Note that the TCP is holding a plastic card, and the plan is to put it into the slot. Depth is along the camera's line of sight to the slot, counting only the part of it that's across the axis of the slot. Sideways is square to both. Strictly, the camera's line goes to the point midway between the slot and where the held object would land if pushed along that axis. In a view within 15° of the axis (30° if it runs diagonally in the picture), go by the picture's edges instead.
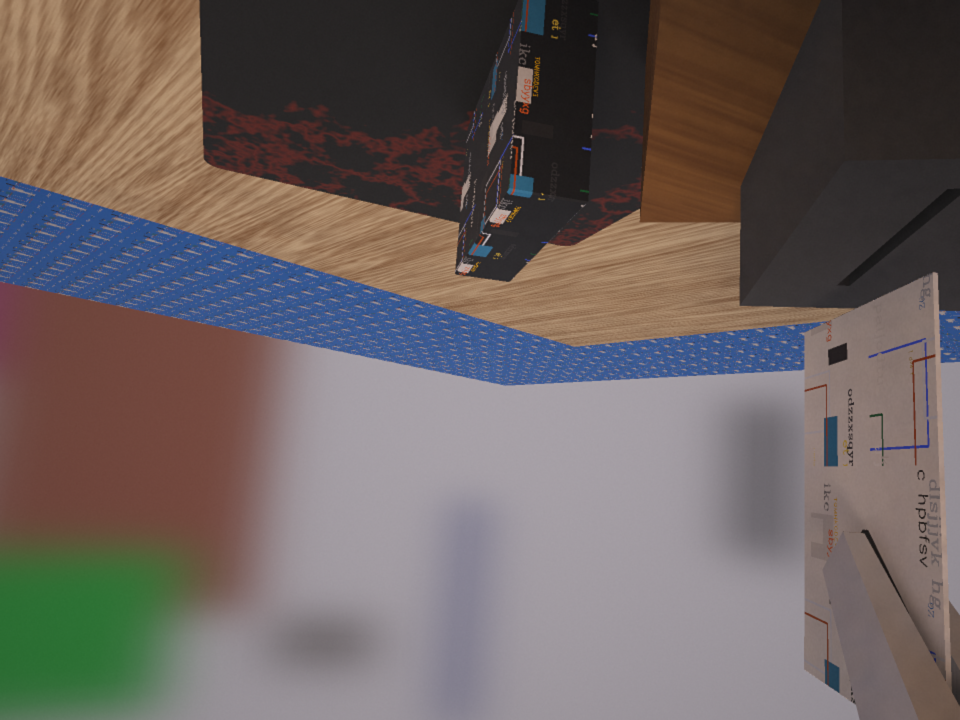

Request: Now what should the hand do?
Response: Twist the plastic card 9° counterclockwise, as seen from its tail end. Move the plastic card 6 mm right and 14 mm closer to the camera. Then guide it straight in.
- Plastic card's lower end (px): (859, 307)
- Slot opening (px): (888, 246)
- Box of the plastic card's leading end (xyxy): [806, 273, 932, 331]
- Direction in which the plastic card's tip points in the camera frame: [0.08, -0.98, 0.16]
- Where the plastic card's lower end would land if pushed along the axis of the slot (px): (858, 269)
